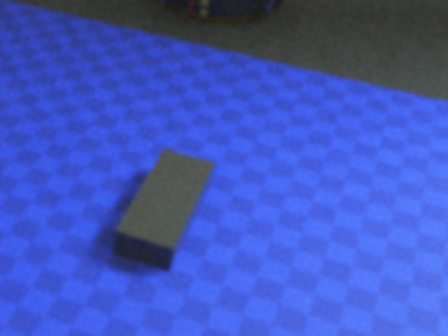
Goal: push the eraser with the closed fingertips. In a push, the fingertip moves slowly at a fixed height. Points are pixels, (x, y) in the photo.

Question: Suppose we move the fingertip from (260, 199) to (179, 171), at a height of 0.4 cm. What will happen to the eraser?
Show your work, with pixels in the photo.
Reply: In the photo, it goes mostly left.
The center of mass is at (166, 206).
The push's line passes above the center of mass.
Pushing left, above the center of mass, turns it counterclockwise.
Answer: It slides, and turns counterclockwise by about 25° (seen from above).
